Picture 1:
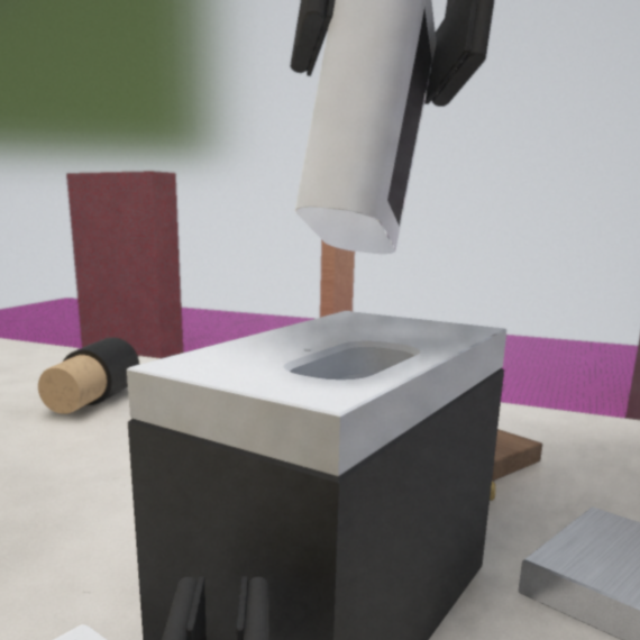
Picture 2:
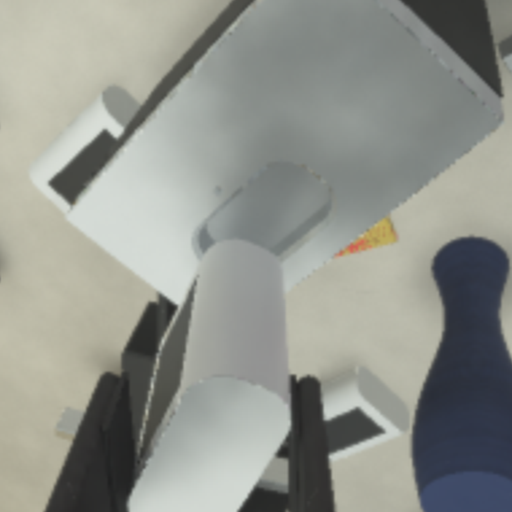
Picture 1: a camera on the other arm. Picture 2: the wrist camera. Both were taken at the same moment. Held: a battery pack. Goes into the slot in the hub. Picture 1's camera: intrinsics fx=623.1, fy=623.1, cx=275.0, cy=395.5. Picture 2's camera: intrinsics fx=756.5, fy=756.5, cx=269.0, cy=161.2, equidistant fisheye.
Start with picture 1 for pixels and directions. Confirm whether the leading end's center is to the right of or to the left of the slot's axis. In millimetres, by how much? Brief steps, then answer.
Leading end at (349, 233), slot at (355, 357)
Gap along the axis ≈ 28.4 mm
Pushed straight in, it lands at (344, 361)
Its miss has a component of 10.7 px to the left
Scale that way ≈ 4.35 px/mm
Offset = 10.7 / 4.35 = 2.5 mm
So: 2.5 mm left

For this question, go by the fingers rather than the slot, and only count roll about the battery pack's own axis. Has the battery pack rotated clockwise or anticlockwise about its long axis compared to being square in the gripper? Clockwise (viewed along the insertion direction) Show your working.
Across its leading end, its midline runs from (310, 229) to (389, 238)
Square in the fingers, that would run from (310, 224) to (387, 241)
So it's rolled about 25° clockwise
So: Clockwise

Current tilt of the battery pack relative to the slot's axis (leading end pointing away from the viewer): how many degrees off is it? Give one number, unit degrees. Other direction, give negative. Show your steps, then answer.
If it were straight, the battery pack would be seen about 88° from end-on
It's seen about 102° from end-on
Its back end leans 102 - 88 = 14° away from the viewer, so its leading end points toward the viewer
So: -14

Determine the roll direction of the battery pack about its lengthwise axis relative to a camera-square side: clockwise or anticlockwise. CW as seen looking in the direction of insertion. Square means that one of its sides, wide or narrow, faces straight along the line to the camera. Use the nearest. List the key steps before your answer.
Across its leading end, its midline runs from (310, 229) to (389, 238)
Square to the camera, that would run from (309, 226) to (389, 240)
So it's rolled about 14° clockwise
So: Clockwise

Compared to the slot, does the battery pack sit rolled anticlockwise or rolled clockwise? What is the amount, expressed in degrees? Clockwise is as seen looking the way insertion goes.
16 degrees anticlockwise

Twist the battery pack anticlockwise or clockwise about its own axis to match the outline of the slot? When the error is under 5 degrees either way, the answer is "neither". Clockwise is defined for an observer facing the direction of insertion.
Clockwise

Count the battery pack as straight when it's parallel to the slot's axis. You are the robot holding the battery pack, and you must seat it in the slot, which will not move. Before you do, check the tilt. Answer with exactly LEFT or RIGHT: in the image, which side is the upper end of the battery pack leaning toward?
RIGHT

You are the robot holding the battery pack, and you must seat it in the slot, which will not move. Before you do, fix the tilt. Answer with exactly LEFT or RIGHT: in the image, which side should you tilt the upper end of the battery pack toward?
LEFT

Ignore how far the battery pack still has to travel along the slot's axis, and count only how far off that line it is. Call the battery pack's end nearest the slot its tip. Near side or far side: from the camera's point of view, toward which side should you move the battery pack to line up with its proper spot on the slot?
Far side

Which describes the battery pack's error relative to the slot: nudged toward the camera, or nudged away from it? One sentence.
It's nudged toward the camera.
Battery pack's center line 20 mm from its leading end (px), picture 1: (366, 139)
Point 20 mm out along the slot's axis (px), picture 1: (358, 271)
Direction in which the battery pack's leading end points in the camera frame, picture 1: [-0.18, 0.98, 0.06]
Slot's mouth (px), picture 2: (261, 226)
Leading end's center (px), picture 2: (219, 316)
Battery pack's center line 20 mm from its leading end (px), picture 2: (213, 371)
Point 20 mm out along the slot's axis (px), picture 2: (242, 280)
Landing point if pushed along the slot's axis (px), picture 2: (248, 236)
